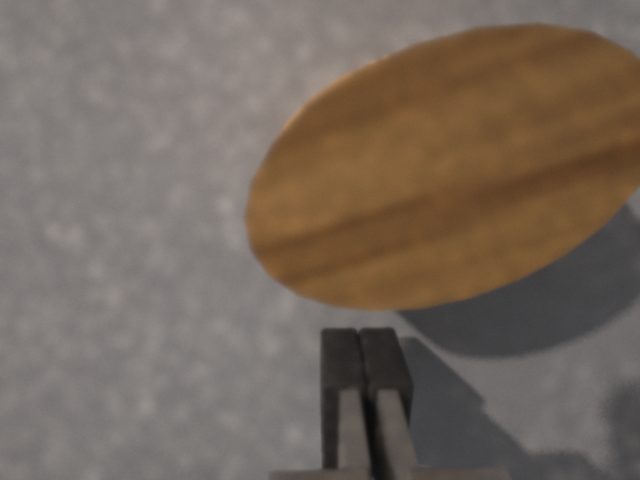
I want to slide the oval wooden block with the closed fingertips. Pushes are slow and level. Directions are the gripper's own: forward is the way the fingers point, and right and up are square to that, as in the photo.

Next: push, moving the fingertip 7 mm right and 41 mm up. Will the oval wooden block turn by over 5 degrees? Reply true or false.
false

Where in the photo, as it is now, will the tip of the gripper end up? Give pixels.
[396, 207]

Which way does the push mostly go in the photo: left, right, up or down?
up

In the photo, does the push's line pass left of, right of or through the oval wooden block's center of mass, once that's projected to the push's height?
Through it

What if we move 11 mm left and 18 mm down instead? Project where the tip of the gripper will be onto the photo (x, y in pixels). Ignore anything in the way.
[310, 426]
